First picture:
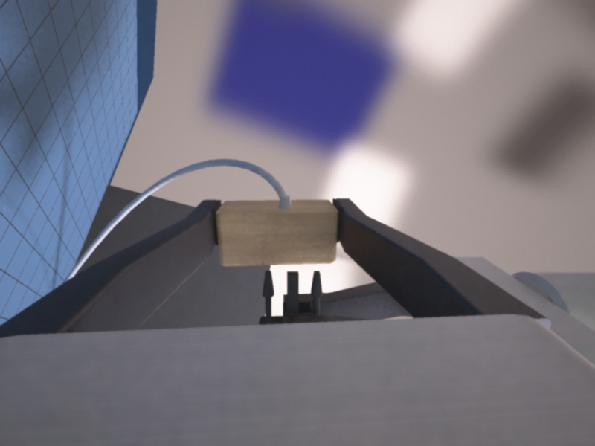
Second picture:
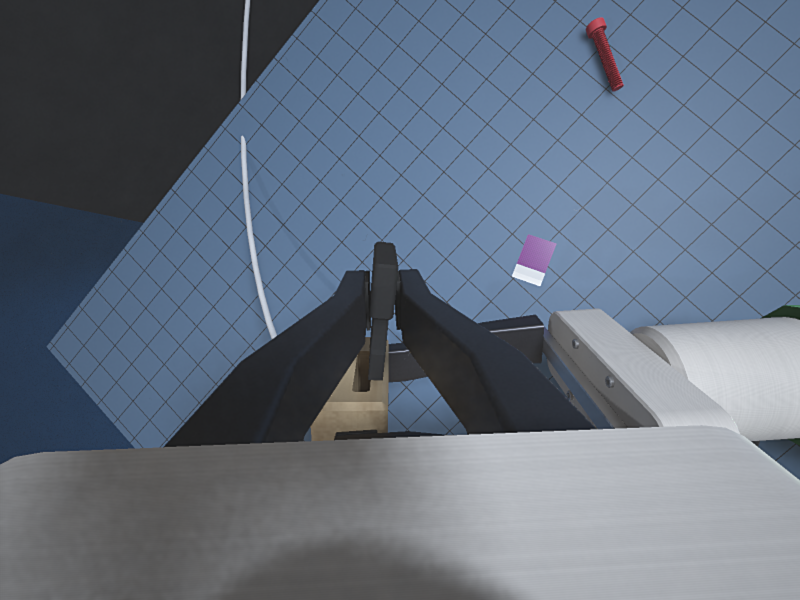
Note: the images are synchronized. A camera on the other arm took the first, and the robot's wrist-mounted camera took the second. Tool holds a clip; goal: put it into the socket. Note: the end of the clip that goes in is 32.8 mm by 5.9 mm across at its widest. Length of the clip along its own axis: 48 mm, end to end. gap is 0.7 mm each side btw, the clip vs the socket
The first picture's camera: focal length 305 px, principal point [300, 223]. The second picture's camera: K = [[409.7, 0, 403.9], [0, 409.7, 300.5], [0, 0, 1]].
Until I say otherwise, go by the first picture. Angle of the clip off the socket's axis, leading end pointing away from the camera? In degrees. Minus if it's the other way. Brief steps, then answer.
Leading end at [292, 272]
20 mm back along its center line: [292, 306]
If it were straight, that would be at [292, 305]
The difference has a component of 1.6 px towards the camera
At about 0.98 px/mm, that's 1.6 / 0.98 = 1.6 mm
Its rear end leans asin(1.6 / 20) = 5° that way, so its leading end points away from the camera
So: 5
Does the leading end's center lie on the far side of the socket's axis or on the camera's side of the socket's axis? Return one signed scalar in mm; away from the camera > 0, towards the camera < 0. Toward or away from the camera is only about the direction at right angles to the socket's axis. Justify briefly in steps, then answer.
The first picture: leading end at [292, 272], socket at [285, 258]
The second picture: leading end at [375, 361], socket at [363, 369]
Let g be the gap along the axis, d the offset away from the first picture's camera, and s the offset to the right in the first picture
s ≈ 3.7 mm
In the first picture it looks 7.6 mm out along the axis: 0.92 g - 0.39 d = 7.6
In the second picture it looks 5.3 mm across the axis (right is positive): -1.0 d - 0.03 s = 5.3
Solving: g = 6.0 mm, d = -5.4 mm
So: -5.4
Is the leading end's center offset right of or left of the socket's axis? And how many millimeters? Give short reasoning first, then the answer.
Leading end at [292, 272], socket at [285, 258]
Gap along the axis ≈ 5.9 mm
Pushed straight in, it lands at [292, 262]
Its miss has a component of 6.9 px right
Scale that way ≈ 1.85 px/mm
Offset = 6.9 / 1.85 = 3.7 mm
So: 3.7 mm right
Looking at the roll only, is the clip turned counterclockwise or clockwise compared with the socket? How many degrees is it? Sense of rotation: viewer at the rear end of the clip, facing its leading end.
1 deg counterclockwise
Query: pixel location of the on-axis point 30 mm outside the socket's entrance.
[286, 306]
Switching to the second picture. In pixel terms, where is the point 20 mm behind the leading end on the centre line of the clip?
[379, 318]
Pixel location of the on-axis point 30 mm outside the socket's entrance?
[362, 306]
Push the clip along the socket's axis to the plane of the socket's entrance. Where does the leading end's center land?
[375, 373]
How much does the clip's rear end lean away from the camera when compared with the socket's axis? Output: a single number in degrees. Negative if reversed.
1
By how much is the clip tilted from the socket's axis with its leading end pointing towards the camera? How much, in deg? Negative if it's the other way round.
1
